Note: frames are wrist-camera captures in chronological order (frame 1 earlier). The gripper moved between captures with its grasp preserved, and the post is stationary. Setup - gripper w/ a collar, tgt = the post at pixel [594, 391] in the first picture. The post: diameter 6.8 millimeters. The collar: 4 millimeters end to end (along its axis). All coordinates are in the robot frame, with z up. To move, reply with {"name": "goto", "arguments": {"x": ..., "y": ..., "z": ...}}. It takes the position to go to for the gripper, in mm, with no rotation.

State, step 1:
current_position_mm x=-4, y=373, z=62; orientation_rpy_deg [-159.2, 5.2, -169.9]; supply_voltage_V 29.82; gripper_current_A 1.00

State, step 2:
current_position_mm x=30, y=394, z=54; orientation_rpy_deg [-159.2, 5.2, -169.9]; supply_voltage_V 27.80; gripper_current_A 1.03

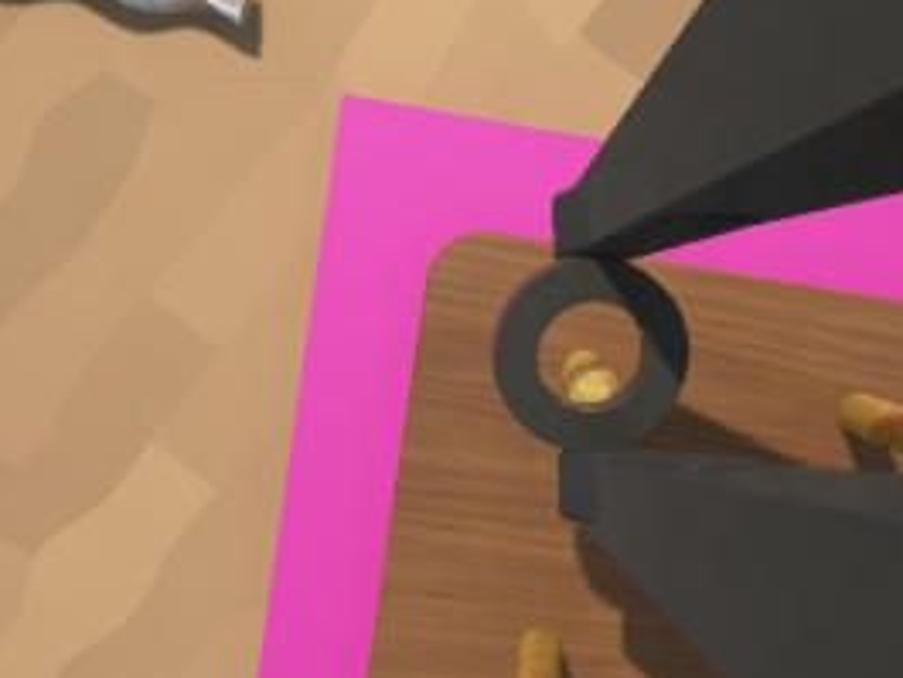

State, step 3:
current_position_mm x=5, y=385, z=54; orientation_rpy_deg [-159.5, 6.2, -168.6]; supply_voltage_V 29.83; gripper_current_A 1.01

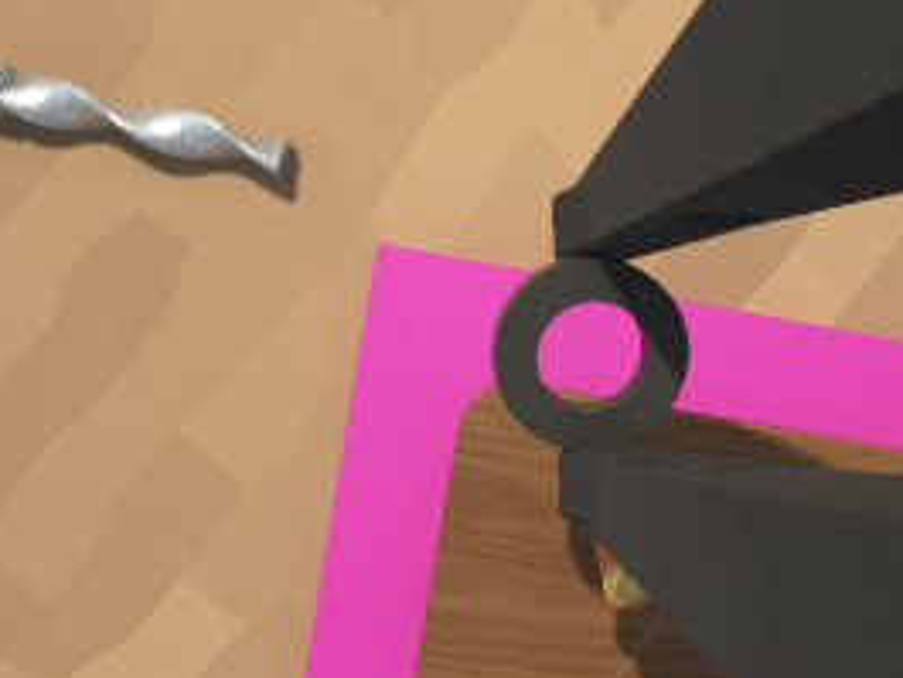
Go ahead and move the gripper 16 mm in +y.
{"name": "goto", "arguments": {"x": 5, "y": 401, "z": 54}}

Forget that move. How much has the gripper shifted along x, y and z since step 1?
x=9, y=12, z=-8

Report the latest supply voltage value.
29.83 V

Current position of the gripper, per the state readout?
x=5, y=385, z=54
